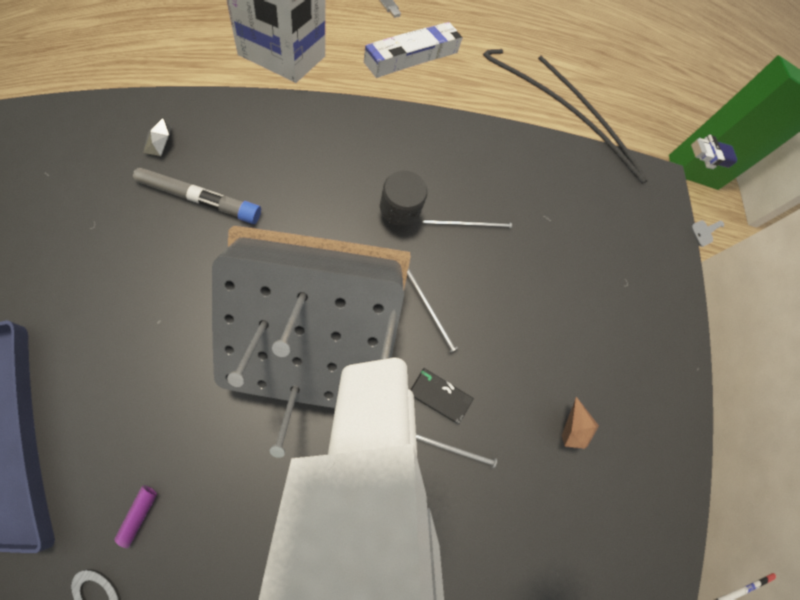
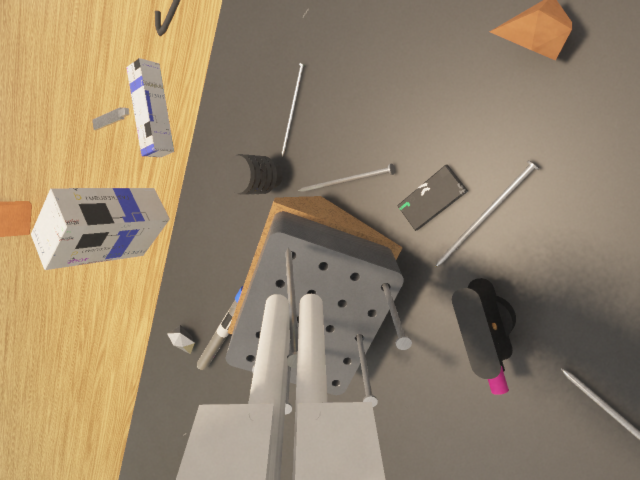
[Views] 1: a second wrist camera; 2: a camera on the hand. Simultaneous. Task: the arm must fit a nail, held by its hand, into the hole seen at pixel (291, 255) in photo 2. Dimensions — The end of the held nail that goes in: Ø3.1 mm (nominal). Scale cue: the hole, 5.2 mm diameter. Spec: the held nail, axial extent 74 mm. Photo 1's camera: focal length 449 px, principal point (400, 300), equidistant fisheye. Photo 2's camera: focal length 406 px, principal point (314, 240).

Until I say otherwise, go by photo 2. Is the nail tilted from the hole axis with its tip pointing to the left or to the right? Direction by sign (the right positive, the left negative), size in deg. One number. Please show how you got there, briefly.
Tip at (288, 247)
50 mm back along its center line: (292, 315)
If it were straight, that would be at (281, 302)
The difference has a component of 13.0 px to the right
At about 2.53 px/mm, that's 13.0 / 2.53 = 5.1 mm
Its back end leans asin(5.1 / 50) = 6° that way, so its tip points to the left
Final answer: -6
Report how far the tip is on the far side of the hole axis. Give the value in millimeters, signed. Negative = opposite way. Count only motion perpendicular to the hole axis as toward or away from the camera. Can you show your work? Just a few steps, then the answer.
Photo 2: tip at (288, 247), hole at (291, 255)
Photo 1: tip at (394, 310), hole at (378, 308)
Let g be the gap along the axis, d the offset away from photo 2's camera, and s the offset to the right in photo 2
s ≈ -2.1 mm
In photo 2 it looks -3.8 mm out along the axis: 0.45 g + 0.9 d + 0.01 s = -3.8
In photo 1 it looks 7.3 mm across the axis (right is positive): -0.99 d + 0.12 s = 7.3
Solving: g = 6.9 mm, d = -7.6 mm
Final answer: -7.6
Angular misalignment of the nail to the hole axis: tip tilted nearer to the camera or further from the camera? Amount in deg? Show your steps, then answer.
If it were straight, the nail would be seen about 25° from end-on
It's seen about 33° from end-on
Its back end leans 33 - 25 = 8° further from the camera, so its tip points nearer to the camera
Final answer: 8 deg nearer
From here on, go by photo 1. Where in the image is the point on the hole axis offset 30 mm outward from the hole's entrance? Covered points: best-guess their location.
(376, 340)
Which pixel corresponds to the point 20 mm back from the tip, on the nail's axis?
(389, 335)
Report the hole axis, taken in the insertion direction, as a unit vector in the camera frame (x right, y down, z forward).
[-0.02, -0.41, 0.91]
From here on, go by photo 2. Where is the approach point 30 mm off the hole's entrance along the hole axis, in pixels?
(288, 284)
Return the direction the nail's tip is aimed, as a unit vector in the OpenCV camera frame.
[-0.09, -0.52, 0.85]
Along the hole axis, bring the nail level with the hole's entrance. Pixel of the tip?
(289, 242)
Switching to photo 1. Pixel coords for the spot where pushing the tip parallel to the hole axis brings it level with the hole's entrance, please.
(394, 303)
